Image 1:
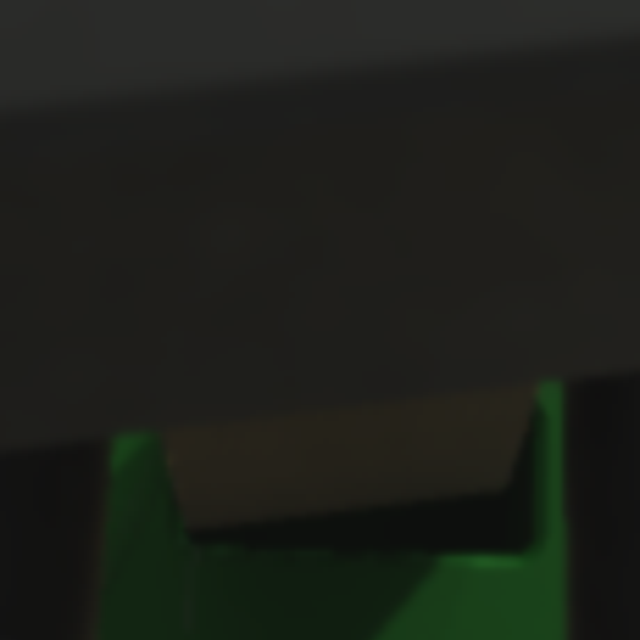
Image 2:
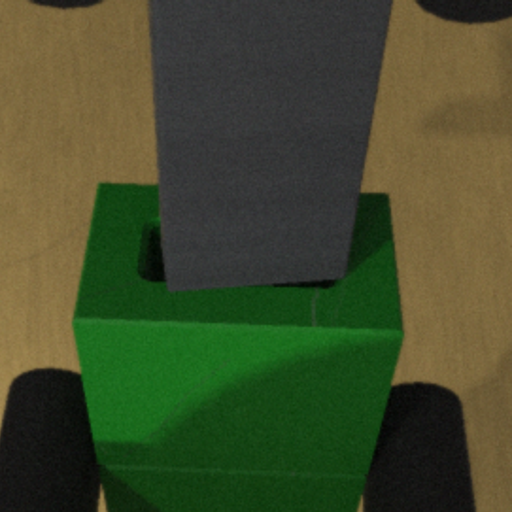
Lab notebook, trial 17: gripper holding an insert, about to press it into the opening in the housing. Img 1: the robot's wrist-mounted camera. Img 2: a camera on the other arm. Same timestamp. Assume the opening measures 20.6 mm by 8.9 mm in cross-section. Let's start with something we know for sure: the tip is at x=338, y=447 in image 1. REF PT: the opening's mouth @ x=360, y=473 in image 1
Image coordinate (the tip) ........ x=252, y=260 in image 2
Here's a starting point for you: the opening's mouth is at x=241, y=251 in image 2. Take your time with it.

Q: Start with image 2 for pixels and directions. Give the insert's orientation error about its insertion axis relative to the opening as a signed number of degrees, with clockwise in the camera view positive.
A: -9°
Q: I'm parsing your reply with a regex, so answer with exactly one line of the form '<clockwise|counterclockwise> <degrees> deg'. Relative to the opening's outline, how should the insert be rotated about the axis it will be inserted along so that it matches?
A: clockwise 9 deg
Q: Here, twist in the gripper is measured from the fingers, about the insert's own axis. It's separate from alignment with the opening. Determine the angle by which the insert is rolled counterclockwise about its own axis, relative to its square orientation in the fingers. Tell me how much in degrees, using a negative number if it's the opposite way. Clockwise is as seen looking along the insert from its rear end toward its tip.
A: +9
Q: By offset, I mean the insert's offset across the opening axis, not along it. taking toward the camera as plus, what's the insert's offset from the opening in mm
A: +1 mm
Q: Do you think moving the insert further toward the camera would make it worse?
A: Yes
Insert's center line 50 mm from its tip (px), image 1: x=347, y=171
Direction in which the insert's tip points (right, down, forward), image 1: [-0.03, 0.25, 0.97]
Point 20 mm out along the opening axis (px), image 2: x=247, y=82
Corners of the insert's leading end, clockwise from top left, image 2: x=161, y=243, x=333, y=231, x=346, y=278, x=167, y=292
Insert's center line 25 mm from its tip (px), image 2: x=264, y=37
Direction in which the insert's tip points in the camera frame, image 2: [-0.02, 0.57, 0.82]
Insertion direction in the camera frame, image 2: [-0.02, 0.57, 0.82]
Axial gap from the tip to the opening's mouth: 0 mm
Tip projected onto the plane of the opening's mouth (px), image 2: x=252, y=261
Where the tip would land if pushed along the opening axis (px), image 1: x=338, y=447
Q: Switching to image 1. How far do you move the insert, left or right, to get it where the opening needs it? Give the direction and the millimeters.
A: 1 mm right
